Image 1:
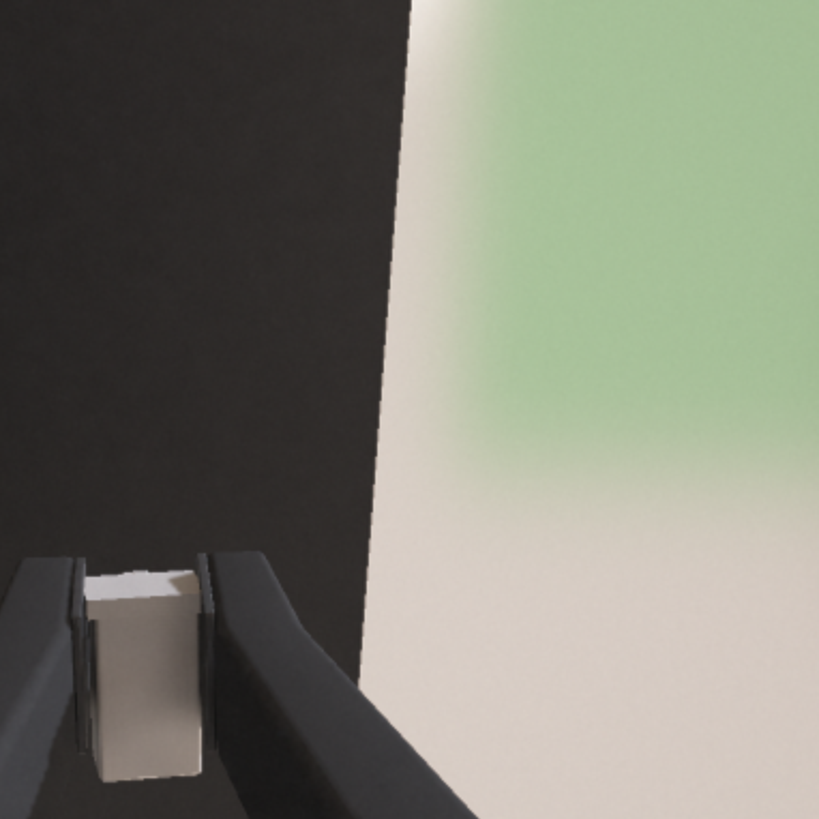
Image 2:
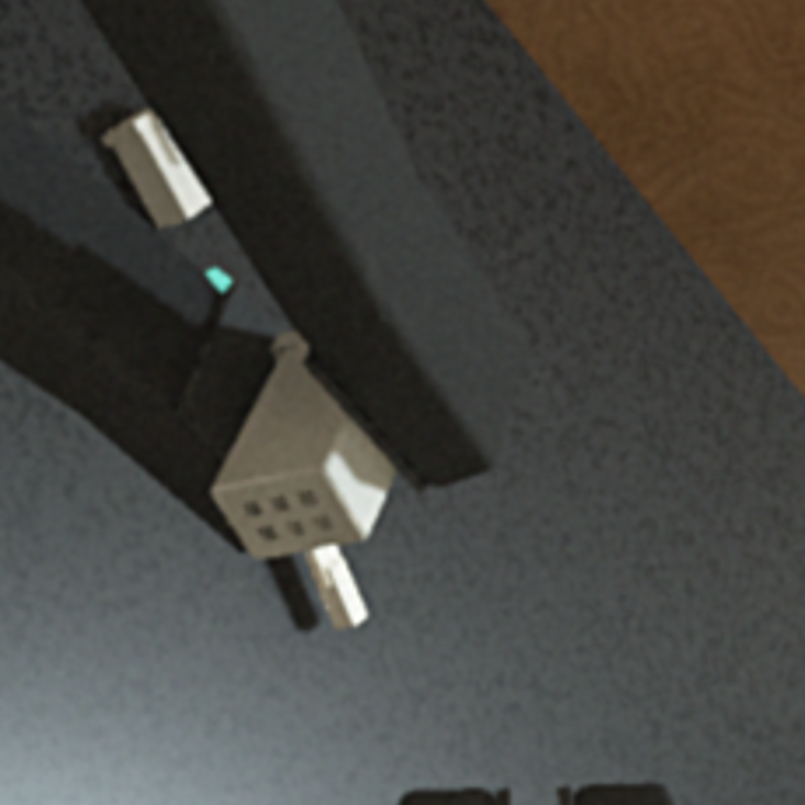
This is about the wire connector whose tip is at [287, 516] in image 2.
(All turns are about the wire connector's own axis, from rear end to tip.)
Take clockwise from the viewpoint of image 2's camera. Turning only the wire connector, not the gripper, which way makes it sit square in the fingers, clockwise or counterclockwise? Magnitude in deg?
Counterclockwise, 8°
